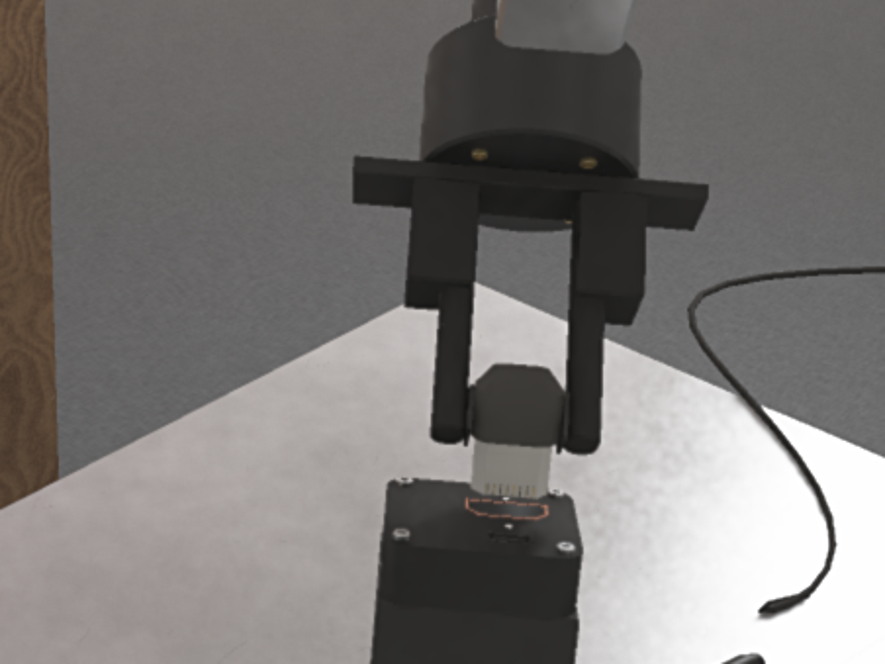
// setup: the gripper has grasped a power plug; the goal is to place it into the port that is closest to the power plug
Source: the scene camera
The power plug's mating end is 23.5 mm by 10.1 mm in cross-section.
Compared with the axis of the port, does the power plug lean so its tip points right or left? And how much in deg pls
0 degrees
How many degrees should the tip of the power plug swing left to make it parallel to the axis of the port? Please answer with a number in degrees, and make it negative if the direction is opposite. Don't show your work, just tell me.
0
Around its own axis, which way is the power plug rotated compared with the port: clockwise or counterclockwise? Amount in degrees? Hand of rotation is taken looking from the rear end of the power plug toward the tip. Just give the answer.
0 degrees
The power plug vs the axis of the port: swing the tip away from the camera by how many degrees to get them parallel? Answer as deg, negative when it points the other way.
0
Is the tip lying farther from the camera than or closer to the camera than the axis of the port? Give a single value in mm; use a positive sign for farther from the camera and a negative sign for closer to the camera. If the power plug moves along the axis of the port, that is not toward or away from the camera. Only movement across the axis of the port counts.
+0.3
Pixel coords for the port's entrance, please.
(507, 509)
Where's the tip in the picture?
(508, 490)
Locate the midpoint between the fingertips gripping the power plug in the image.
(514, 441)
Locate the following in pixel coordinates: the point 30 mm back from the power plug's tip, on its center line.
(518, 399)
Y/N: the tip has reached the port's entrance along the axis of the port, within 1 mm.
no
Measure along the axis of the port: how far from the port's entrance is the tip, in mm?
6.2 mm
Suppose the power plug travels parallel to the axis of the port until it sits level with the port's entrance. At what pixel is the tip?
(507, 509)
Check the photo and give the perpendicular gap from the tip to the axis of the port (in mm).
0.3 mm
